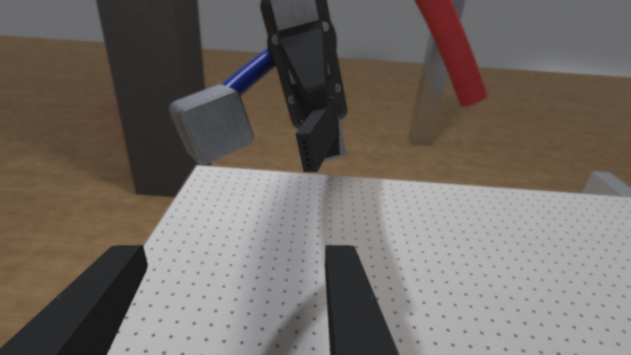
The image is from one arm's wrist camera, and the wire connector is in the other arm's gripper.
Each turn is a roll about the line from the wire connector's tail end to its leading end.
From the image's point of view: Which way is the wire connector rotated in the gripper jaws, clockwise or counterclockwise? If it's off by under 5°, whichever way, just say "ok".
ok
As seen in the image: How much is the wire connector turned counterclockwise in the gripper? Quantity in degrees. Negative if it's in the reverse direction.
-3
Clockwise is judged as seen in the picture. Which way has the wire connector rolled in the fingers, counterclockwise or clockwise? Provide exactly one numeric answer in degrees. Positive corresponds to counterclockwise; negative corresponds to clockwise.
-3
